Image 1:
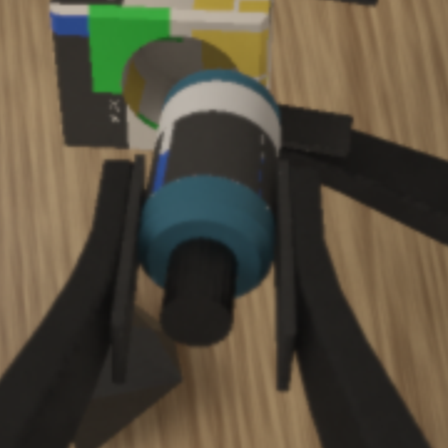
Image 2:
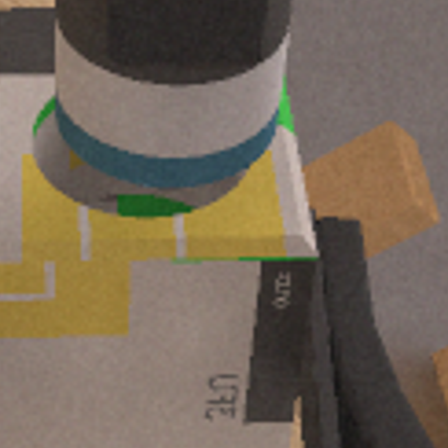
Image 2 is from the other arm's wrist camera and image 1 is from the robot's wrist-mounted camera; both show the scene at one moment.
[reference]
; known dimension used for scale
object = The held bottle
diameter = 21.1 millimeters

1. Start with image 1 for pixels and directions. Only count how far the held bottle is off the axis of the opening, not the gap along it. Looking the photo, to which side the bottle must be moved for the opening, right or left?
Left
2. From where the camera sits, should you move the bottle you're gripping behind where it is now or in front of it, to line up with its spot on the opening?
Behind
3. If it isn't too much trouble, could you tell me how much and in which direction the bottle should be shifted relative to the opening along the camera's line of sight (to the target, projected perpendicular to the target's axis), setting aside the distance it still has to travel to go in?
2.6 mm away from the camera
